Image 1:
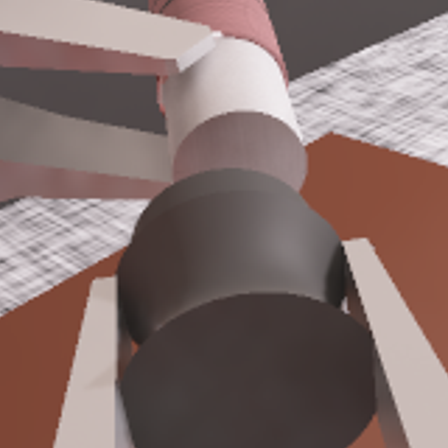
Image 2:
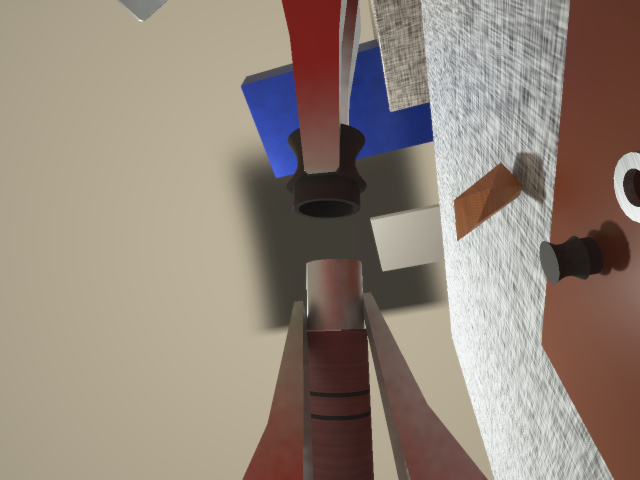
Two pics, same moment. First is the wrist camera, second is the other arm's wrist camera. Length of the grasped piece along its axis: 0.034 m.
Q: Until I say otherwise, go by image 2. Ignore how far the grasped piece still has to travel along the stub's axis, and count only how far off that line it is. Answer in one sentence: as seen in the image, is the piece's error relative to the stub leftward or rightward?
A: Its error is leftward.

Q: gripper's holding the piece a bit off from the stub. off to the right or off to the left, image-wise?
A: to the left

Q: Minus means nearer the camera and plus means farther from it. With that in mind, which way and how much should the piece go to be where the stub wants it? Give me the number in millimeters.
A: +5.0 mm
